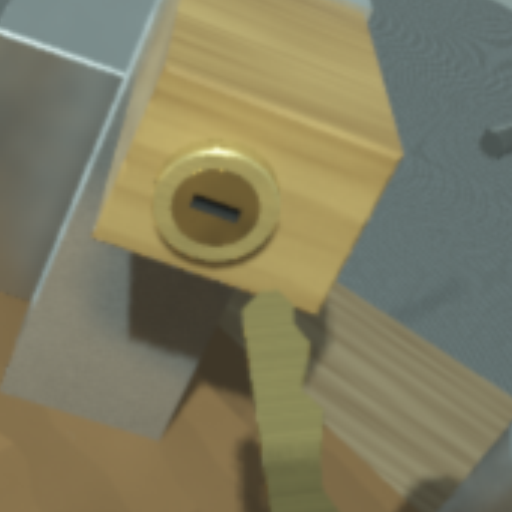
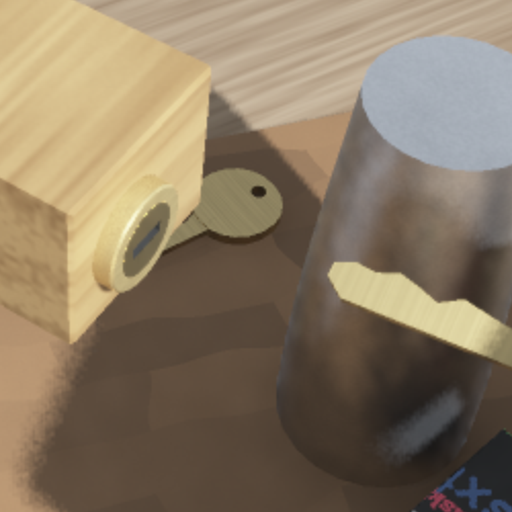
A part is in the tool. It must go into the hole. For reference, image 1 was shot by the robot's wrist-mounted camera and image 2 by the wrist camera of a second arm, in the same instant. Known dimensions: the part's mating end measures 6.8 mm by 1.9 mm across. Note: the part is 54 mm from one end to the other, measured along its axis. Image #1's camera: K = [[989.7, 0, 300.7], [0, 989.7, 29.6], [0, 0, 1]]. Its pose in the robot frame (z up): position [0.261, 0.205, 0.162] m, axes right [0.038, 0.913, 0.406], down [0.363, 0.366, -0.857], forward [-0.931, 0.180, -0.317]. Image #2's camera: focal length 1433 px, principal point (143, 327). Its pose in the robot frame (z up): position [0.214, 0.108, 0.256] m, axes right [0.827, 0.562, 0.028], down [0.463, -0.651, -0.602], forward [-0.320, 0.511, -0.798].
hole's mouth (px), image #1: (215, 208)
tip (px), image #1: (269, 297)
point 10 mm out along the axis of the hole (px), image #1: (212, 248)
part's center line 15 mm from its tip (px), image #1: (287, 391)
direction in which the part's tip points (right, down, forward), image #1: [-0.15, -0.38, 0.91]
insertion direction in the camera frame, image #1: [-0.04, -0.36, 0.93]
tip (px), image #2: (331, 270)
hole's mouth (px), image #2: (146, 239)
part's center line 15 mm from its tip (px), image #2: (429, 310)
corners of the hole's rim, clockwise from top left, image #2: (160, 220), (159, 230), (132, 260), (133, 249)
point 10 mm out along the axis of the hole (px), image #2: (201, 269)
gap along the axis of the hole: 28.5 mm
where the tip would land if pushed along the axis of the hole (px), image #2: (165, 185)
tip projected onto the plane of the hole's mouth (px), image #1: (268, 173)

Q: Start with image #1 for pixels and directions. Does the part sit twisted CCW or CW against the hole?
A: It sits twisted 24° CCW.

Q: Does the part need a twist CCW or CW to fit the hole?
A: It needs a 24° twist CW.

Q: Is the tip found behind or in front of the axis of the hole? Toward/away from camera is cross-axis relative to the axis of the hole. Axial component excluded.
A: in front

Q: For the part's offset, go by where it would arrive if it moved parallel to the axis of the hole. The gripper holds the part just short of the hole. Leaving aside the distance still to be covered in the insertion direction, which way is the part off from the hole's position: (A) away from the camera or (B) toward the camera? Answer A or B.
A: B

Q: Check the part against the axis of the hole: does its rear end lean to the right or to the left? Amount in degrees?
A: right, 6°

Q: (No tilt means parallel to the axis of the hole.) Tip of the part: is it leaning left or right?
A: Left.

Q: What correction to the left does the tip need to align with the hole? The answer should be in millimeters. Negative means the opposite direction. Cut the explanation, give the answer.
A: +7.3
